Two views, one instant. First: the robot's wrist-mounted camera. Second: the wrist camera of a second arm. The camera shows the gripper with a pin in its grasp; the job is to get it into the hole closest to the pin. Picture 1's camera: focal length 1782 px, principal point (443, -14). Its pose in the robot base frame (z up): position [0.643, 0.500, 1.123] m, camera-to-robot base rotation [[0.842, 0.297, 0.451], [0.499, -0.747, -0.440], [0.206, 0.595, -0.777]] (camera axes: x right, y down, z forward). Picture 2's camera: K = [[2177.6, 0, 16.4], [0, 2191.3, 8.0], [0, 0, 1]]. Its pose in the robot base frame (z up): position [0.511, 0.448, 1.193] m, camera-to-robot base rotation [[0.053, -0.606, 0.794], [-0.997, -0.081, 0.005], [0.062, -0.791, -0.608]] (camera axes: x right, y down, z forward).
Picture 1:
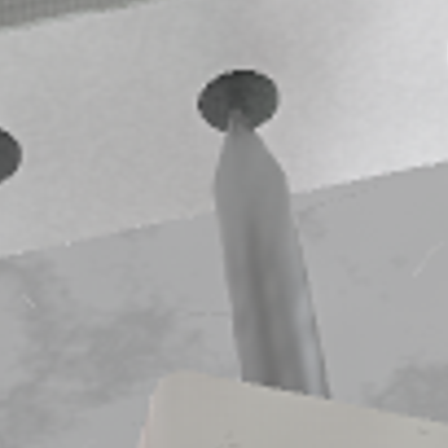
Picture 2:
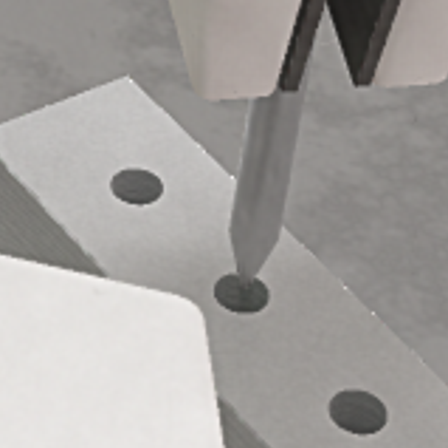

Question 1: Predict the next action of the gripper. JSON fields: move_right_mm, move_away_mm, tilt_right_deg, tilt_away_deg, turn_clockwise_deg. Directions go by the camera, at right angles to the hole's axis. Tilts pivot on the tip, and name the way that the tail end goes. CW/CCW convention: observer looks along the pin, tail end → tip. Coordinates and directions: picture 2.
{"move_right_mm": -0.2, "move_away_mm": 0.3, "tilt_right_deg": 0, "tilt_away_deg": 0, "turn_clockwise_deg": 0}
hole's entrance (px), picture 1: (239, 101)
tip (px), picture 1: (236, 112)
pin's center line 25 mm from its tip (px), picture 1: (277, 341)
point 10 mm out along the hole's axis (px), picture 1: (254, 184)
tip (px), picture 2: (244, 287)
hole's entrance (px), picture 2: (241, 293)
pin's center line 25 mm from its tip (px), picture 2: (272, 126)
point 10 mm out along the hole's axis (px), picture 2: (252, 231)
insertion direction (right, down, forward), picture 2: [-0.06, 0.79, 0.61]
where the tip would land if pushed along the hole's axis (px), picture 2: (243, 295)
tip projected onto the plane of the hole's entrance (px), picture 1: (234, 102)
